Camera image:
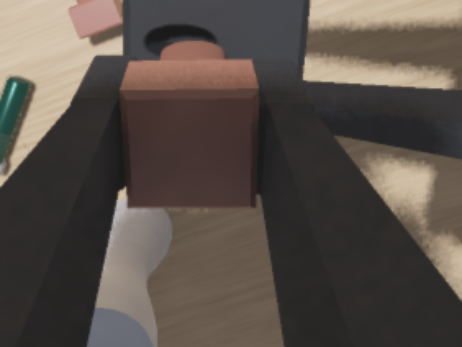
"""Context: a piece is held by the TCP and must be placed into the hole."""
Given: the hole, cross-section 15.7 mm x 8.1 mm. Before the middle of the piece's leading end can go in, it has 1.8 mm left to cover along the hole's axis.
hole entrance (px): (180, 43)
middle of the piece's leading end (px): (192, 53)
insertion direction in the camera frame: [0.03, -0.33, 0.94]
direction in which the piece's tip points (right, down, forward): [0.03, -0.33, 0.94]
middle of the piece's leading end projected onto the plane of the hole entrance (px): (192, 51)

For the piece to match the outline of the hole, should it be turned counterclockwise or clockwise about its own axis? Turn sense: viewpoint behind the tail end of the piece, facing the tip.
clockwise

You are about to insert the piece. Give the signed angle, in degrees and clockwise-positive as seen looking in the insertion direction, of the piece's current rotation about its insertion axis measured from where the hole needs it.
-3°

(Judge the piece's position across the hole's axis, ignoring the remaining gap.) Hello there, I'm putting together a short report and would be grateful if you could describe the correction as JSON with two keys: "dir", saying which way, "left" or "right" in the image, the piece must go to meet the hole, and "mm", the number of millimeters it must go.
{"dir": "left", "mm": 2.8}

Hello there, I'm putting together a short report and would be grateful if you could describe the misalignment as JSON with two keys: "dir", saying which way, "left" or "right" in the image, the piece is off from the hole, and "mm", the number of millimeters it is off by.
{"dir": "right", "mm": 2.8}

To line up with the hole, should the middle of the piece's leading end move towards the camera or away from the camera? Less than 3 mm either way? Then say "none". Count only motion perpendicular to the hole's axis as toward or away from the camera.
none

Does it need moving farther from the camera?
No.

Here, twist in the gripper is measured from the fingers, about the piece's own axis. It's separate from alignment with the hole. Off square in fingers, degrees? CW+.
-2°

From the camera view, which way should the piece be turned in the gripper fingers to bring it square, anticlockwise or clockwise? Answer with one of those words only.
clockwise
